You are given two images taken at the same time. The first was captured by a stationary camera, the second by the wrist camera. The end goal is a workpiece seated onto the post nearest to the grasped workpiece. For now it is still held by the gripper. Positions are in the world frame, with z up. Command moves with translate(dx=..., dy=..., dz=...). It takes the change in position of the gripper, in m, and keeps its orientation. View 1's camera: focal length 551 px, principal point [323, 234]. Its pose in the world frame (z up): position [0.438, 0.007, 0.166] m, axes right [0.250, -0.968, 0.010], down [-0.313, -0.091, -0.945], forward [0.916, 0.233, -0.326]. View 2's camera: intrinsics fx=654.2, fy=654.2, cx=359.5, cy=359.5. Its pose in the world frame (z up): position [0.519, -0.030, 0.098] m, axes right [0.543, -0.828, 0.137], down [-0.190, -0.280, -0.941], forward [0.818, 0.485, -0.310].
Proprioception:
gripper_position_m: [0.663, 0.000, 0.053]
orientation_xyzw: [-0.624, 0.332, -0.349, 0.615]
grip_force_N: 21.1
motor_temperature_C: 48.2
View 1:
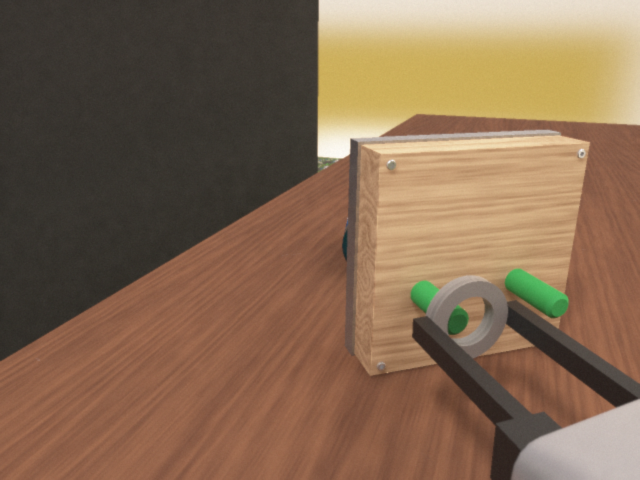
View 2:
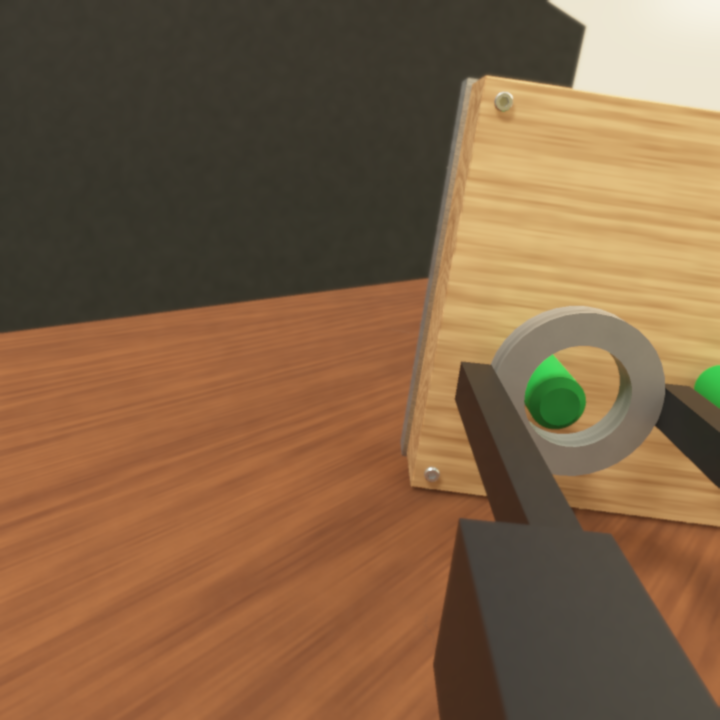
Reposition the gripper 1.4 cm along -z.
translate(dx=0.000, dy=0.000, dz=-0.014)
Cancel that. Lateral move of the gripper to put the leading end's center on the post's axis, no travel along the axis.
translate(dx=0.000, dy=0.000, dz=-0.006)
